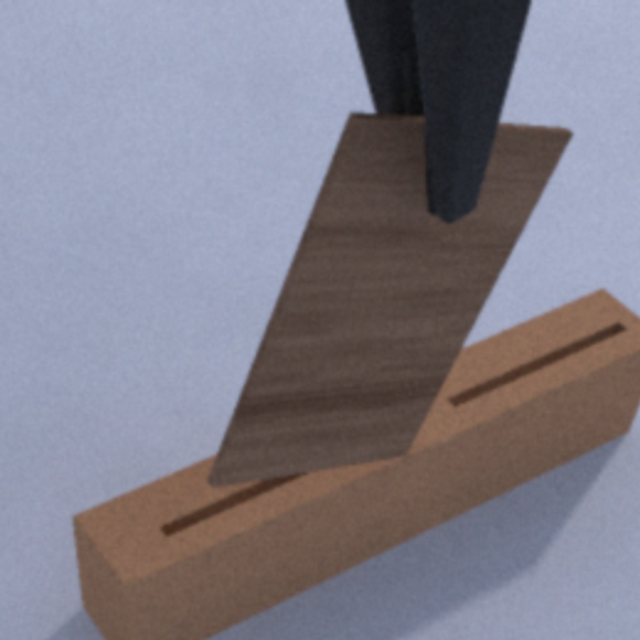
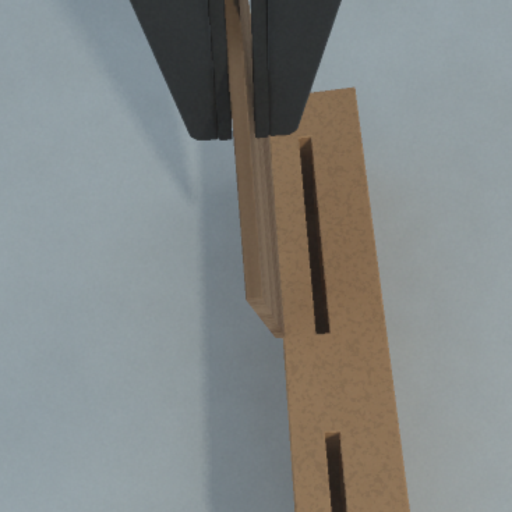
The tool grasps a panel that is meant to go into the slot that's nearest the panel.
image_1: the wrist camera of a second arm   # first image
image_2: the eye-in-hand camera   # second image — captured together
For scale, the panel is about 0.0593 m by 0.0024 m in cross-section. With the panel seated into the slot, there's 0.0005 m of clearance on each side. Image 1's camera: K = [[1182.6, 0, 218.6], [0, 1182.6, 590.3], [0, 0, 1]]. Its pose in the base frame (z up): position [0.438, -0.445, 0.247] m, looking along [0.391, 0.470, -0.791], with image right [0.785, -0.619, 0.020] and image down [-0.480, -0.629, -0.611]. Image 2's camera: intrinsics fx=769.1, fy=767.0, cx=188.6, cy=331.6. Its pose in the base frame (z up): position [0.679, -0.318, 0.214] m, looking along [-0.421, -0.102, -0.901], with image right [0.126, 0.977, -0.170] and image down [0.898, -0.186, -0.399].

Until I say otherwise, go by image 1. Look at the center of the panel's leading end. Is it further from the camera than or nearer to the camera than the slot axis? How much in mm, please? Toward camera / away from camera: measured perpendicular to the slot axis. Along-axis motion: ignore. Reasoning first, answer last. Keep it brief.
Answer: Image 1: lower end at x=311, y=468, slot at x=270, y=483
Image 2: lower end at x=271, y=220, slot at x=313, y=229
Let g be the gap along the axis, d the offset away from image 1's camera, and s the offset to the right in image 1
s ≈ 9.4 mm
In image 1 it looks 4.1 mm out along the axis: 0.68 g + 0.73 d - 0.02 s = 4.1
In image 2 it looks 2.9 mm out along the axis: 0.52 g - 0.5 d - 0.69 s = 2.9
Solving: g = 12.5 mm, d = -5.8 mm
Answer: nearer, 5.8 mm
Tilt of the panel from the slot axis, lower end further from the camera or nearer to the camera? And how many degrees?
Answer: nearer, 12°
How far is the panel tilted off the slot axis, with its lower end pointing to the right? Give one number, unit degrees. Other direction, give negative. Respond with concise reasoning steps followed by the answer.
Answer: Lower end at x=311, y=468
50 mm back along its center line: x=398, y=279
If it were straight, that would be at x=332, y=293
The difference has a component of 66.3 px to the right
At about 5.0 px/mm, that's 66.3 / 5.0 = 13.3 mm
Its upper end leans asin(13.3 / 50) = 15° that way, so its lower end points to the left
Answer: -15
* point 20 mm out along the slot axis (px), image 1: x=275, y=423
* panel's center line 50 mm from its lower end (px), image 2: x=255, y=162
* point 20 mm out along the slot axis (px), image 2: x=311, y=186
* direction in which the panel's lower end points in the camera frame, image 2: [0.16, 0.07, 0.98]
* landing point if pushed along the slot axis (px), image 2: x=274, y=245
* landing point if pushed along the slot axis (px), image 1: x=307, y=505
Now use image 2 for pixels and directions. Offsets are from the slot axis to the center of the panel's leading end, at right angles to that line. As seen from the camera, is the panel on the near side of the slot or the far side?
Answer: near
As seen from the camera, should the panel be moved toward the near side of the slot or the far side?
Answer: far
